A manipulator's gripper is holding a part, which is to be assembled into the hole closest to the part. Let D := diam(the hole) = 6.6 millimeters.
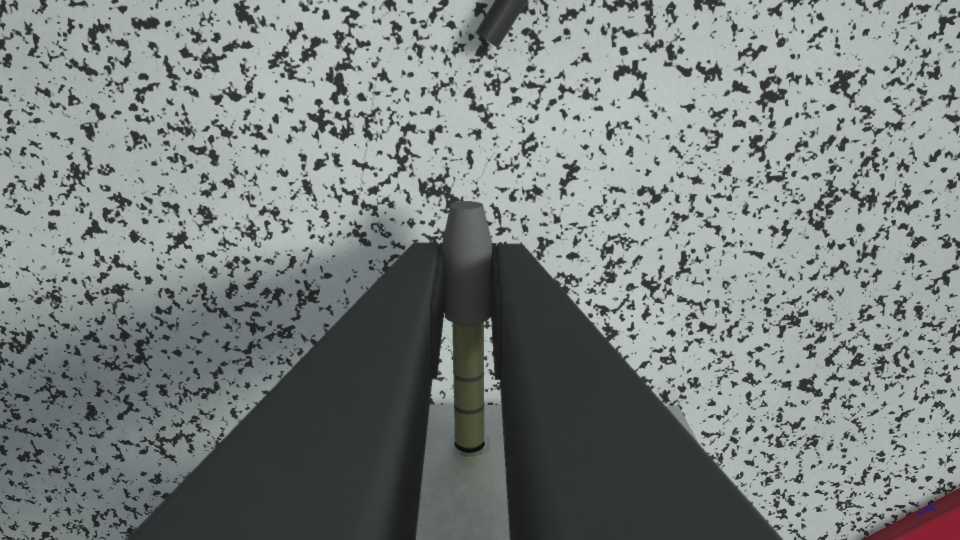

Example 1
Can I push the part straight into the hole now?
Yes. It's lined up and straight, so slide it straight in.
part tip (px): (469, 442)
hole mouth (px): (469, 443)
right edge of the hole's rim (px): (484, 443)
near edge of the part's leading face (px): (469, 448)
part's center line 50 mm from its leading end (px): (466, 217)
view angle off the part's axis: 55 degrees
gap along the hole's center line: 0.02 cm
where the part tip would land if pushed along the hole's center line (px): (469, 443)
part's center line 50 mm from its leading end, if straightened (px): (471, 218)
